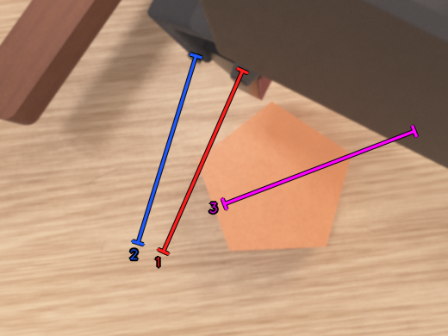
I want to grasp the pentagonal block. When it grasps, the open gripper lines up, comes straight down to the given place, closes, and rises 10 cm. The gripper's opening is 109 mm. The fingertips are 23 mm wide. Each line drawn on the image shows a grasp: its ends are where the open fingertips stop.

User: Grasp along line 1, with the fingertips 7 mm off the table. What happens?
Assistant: It slips out as the fingers close.
